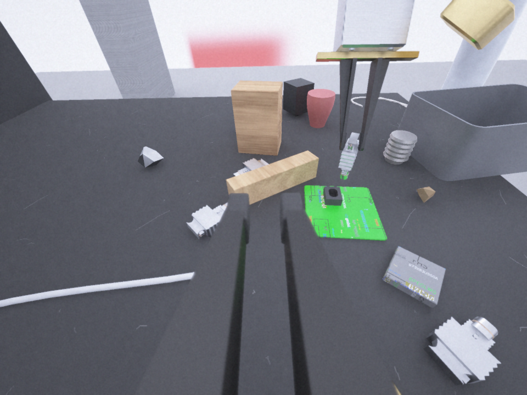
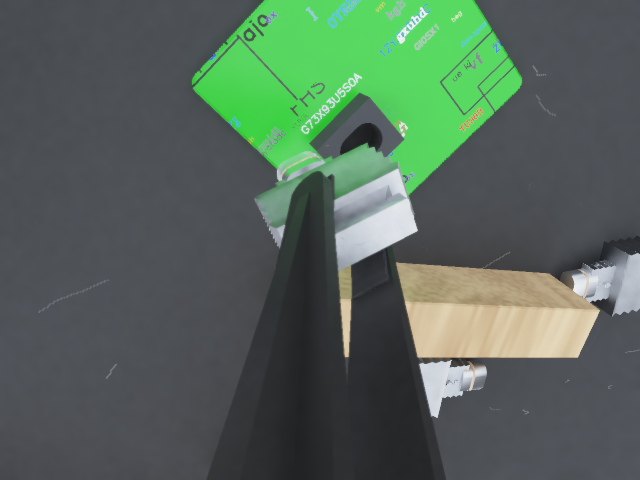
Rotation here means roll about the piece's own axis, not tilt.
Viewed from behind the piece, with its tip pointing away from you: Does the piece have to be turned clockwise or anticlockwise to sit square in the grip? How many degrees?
21° anticlockwise
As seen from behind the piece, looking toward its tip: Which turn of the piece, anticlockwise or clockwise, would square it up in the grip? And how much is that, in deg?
21° anticlockwise
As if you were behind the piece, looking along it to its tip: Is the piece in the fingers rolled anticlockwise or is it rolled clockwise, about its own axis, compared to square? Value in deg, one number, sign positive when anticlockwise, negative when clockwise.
-21
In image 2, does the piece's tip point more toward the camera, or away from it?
Away
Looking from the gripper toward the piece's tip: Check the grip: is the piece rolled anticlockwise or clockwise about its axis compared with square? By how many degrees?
21° clockwise
